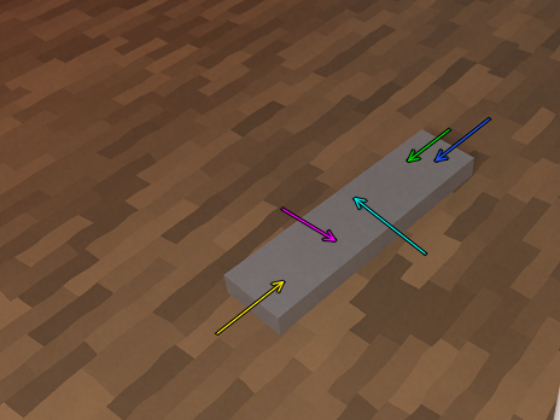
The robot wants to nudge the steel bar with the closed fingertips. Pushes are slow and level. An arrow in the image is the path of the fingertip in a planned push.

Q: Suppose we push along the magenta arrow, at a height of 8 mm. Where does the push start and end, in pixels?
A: From [282, 209] to [334, 240]

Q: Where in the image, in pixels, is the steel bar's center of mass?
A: [359, 220]

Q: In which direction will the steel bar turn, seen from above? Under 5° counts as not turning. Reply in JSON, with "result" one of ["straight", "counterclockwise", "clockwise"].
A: {"result": "counterclockwise"}
